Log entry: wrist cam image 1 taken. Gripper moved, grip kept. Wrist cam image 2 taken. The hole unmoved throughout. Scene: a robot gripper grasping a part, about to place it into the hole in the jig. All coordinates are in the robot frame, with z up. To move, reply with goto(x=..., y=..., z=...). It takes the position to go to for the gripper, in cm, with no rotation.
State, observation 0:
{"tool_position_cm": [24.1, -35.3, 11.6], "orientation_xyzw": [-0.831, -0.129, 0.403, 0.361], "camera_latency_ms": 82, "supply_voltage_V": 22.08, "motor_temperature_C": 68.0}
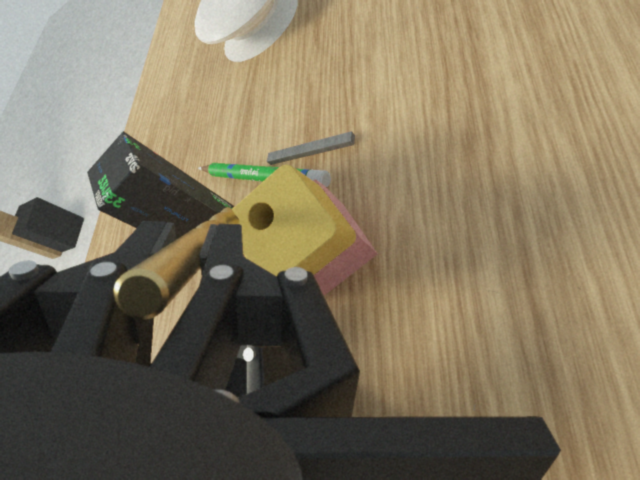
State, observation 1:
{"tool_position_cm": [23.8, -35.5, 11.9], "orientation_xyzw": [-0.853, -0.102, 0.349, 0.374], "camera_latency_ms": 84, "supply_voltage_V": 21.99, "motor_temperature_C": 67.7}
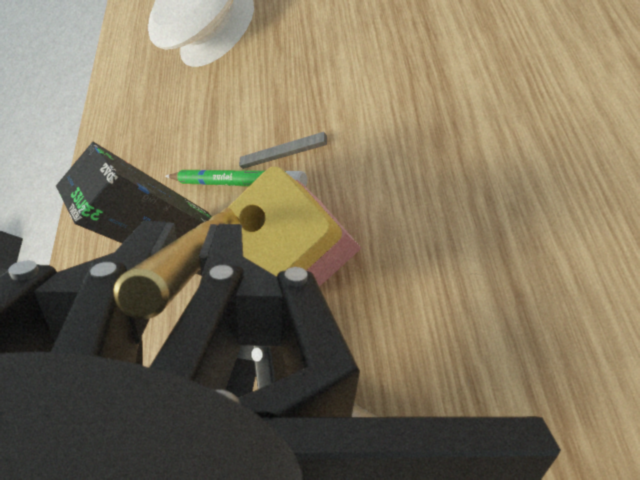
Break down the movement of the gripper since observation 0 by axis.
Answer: [-0.3, -0.2, 0.3]
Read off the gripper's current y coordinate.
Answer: -35.5
